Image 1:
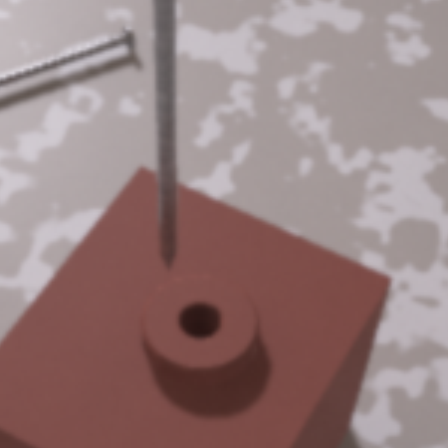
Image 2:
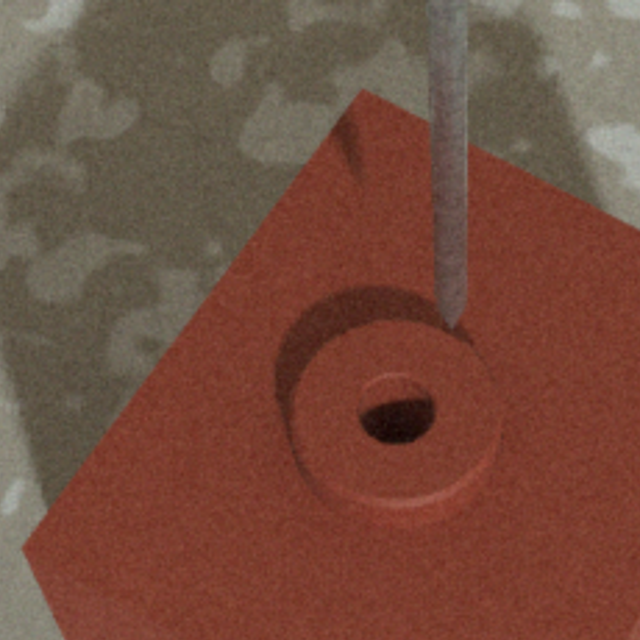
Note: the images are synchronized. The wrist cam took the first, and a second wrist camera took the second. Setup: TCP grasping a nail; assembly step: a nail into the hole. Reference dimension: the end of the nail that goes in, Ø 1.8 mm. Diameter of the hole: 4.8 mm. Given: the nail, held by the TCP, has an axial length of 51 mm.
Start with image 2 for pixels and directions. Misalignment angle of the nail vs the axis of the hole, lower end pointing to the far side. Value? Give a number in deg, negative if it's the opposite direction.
2
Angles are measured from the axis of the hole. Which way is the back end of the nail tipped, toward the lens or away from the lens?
Toward the lens
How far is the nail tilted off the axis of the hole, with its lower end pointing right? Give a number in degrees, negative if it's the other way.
1
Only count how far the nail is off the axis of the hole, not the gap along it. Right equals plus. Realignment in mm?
-3.4 mm
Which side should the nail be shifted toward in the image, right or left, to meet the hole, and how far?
Left, 3.4 mm
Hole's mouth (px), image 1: (200, 320)
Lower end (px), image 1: (168, 269)
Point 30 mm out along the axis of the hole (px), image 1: (202, 113)
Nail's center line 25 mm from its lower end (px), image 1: (165, 66)
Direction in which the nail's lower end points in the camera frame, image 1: [-0.03, 0.48, 0.88]
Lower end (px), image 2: (451, 327)
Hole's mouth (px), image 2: (396, 408)
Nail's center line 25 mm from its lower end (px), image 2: (447, 27)
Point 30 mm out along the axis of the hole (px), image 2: (381, 71)
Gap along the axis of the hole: 9.1 mm
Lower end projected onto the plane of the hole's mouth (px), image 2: (450, 409)
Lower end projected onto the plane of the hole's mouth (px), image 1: (170, 320)
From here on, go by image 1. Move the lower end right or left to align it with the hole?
Right
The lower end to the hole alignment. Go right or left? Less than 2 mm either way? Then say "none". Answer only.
Right
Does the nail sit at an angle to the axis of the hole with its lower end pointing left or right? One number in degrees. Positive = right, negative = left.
-1
